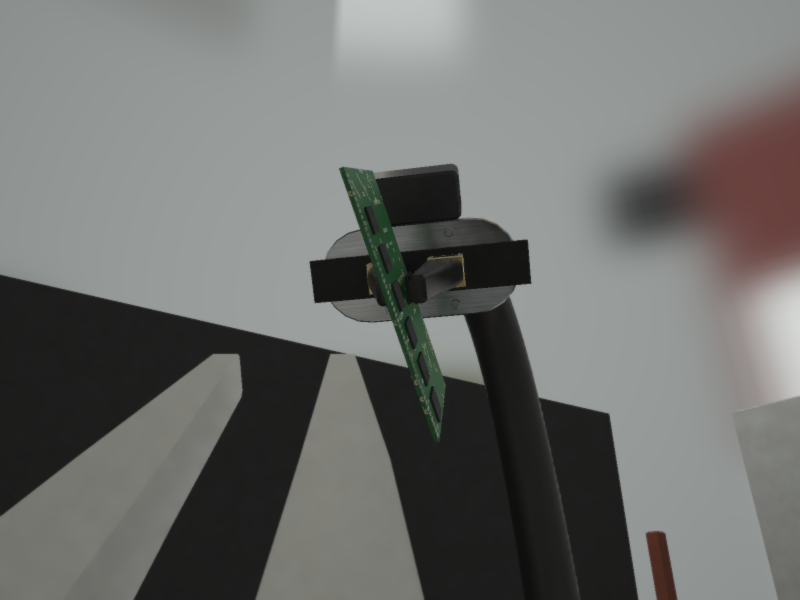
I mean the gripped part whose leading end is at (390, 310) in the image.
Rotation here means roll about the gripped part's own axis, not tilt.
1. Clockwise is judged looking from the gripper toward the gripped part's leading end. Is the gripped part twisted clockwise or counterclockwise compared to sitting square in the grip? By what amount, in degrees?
Clockwise, 13°

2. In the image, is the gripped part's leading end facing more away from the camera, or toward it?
Toward

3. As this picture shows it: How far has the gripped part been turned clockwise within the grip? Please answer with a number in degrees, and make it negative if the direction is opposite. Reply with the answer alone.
-13
